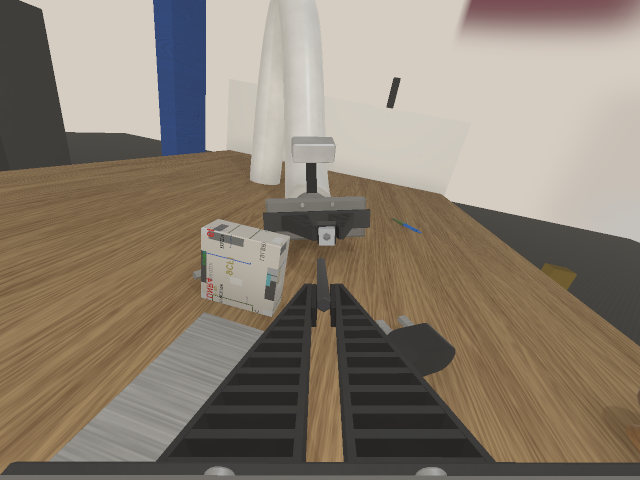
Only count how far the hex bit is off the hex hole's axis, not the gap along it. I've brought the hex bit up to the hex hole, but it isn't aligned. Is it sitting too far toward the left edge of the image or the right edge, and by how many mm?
The left edge, 4 mm
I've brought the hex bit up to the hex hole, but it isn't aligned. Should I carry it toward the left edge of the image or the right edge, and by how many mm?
The right edge, 4 mm
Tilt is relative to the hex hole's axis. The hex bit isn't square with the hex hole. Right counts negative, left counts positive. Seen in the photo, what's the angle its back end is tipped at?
-2°
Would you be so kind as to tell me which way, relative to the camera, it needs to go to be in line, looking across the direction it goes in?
Toward the camera
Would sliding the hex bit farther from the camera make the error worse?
Yes
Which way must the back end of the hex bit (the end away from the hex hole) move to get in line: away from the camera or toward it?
Away from the camera
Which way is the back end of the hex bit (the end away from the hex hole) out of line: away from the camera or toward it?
Toward it
